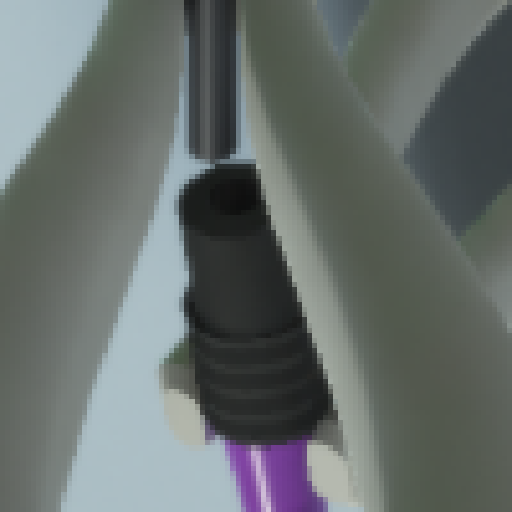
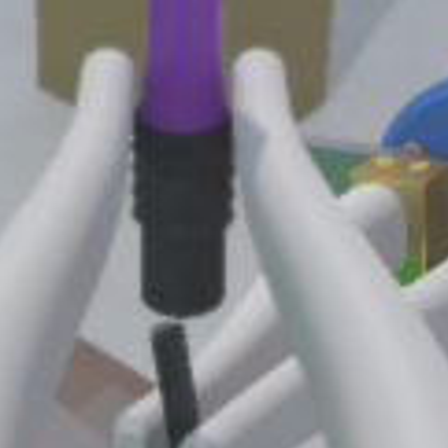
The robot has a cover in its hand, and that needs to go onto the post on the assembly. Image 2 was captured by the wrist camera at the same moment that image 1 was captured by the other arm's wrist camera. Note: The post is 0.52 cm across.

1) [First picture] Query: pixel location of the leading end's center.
(234, 196)

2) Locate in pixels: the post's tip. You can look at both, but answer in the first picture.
(212, 145)

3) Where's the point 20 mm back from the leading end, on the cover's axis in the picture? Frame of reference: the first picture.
(258, 343)

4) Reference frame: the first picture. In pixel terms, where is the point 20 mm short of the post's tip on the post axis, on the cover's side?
(212, 287)

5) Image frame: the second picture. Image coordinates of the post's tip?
(167, 330)

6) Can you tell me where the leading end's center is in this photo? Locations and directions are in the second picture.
(182, 295)

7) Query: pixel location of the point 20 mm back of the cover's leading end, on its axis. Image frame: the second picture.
(183, 170)

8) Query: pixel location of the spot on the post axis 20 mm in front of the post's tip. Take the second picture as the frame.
(145, 208)

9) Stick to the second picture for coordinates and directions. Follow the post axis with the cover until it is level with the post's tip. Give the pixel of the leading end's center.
(187, 326)

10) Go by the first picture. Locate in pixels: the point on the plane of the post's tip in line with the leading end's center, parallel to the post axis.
(235, 158)

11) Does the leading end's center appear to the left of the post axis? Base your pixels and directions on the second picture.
No

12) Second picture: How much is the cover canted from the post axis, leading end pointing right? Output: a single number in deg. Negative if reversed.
-8

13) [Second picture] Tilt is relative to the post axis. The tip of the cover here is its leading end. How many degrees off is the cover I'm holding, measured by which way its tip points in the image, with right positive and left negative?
-8°

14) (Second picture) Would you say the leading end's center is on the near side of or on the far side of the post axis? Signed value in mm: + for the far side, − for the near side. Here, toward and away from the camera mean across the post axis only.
0.1

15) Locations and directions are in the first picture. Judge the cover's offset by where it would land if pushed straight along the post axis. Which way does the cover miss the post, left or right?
right

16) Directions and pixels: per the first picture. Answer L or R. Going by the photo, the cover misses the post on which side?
R
